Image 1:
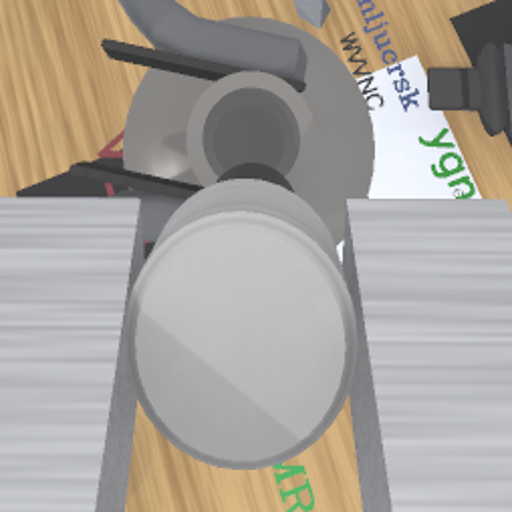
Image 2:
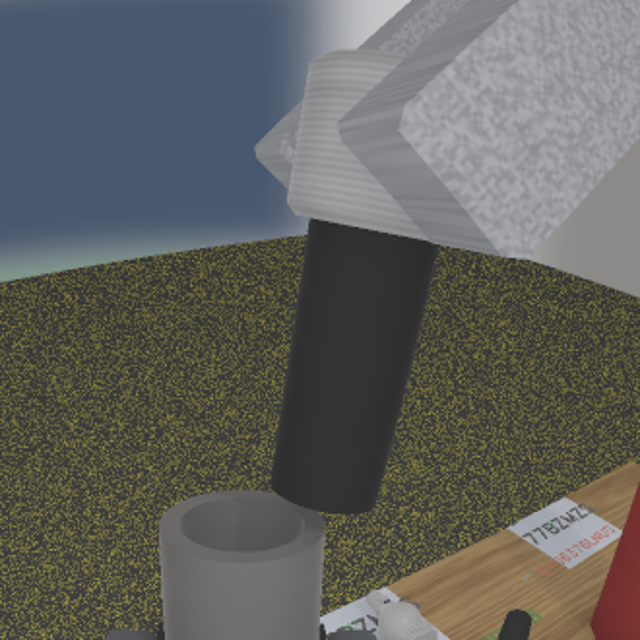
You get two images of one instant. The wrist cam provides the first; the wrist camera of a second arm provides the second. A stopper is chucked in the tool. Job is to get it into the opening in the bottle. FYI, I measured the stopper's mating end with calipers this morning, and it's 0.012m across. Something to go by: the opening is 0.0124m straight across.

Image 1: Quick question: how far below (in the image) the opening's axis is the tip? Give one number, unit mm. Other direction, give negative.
8.4
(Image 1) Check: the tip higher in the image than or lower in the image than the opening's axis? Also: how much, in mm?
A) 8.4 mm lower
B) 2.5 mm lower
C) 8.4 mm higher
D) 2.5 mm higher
A
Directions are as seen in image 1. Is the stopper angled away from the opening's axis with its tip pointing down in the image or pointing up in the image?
up
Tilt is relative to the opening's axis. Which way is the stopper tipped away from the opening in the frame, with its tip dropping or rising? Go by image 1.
rising
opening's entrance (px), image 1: (251, 137)
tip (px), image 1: (252, 211)
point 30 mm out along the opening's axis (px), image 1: (254, 132)
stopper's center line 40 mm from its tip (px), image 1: (240, 335)
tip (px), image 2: (323, 489)
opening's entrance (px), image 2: (241, 522)
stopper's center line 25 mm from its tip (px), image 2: (372, 240)
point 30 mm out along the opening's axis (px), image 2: (243, 211)
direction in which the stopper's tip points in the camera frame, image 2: [-0.16, 0.93, 0.34]
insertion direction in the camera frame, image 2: [-0.01, 0.94, 0.34]
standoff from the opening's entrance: 2.8 mm
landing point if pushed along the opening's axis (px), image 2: (322, 515)
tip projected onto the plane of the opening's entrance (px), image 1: (252, 209)
